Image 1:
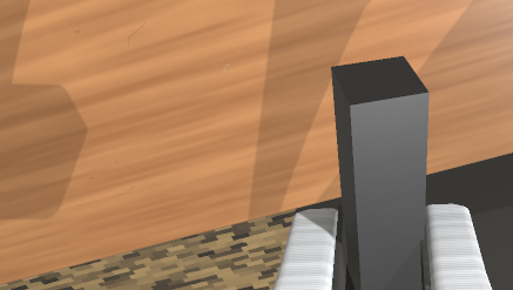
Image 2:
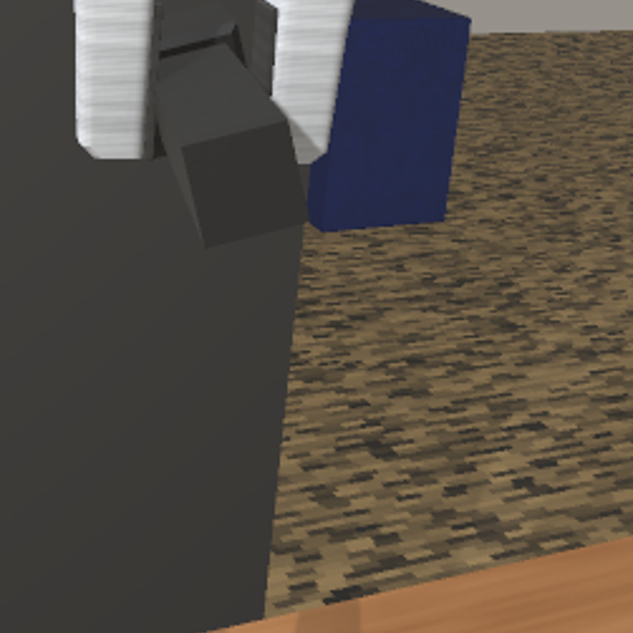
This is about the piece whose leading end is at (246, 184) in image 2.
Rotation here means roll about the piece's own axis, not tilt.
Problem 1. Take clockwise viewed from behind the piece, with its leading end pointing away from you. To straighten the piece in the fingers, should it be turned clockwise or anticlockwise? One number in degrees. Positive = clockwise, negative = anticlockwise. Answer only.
-17
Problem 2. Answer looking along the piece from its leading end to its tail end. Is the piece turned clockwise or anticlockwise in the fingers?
anticlockwise
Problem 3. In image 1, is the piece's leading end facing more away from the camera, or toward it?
toward
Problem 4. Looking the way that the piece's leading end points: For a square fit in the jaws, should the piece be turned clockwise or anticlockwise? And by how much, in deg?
17° anticlockwise
